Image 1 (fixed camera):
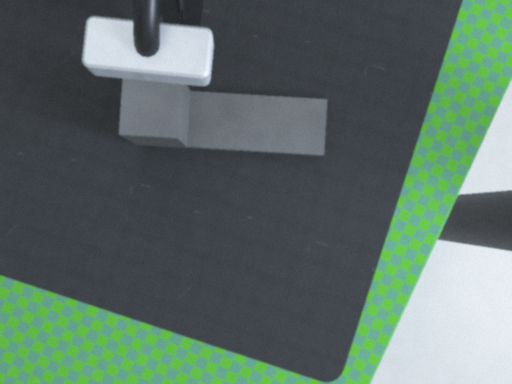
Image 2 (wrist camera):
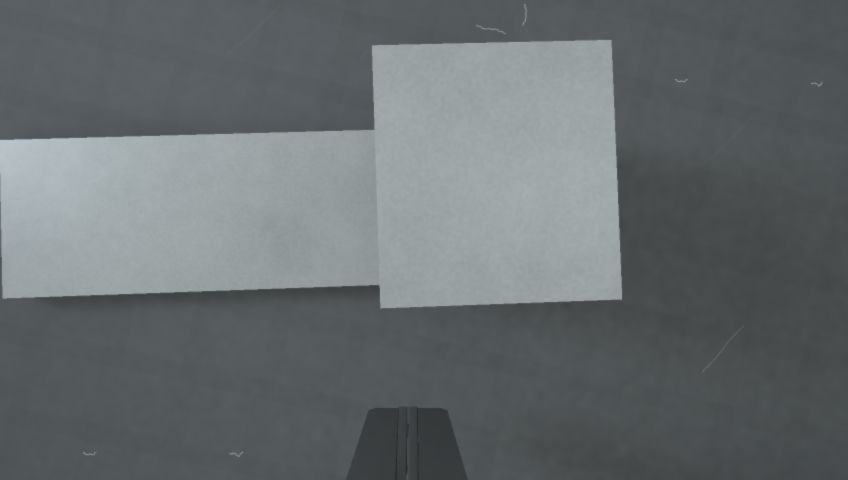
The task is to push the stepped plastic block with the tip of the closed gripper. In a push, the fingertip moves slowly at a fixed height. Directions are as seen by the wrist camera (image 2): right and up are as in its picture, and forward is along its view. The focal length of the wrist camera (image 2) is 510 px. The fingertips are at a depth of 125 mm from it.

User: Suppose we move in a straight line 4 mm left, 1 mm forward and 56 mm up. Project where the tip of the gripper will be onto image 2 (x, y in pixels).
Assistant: (391, 191)

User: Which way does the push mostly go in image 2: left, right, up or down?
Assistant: up

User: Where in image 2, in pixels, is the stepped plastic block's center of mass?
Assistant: (391, 200)

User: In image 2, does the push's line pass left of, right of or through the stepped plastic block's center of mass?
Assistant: Through it

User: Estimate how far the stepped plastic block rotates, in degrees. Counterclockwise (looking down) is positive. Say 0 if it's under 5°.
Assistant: 0

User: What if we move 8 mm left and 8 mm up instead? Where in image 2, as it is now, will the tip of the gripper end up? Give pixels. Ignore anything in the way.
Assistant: (373, 388)

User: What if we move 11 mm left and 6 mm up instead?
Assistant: (363, 392)
